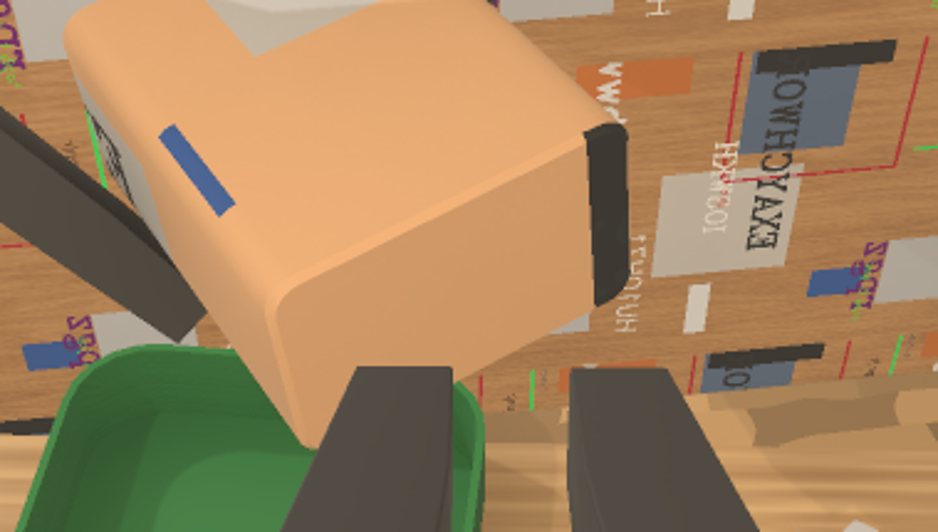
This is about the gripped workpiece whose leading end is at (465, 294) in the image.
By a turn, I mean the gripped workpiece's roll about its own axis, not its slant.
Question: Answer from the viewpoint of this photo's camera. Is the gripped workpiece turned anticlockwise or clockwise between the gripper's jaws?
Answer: clockwise
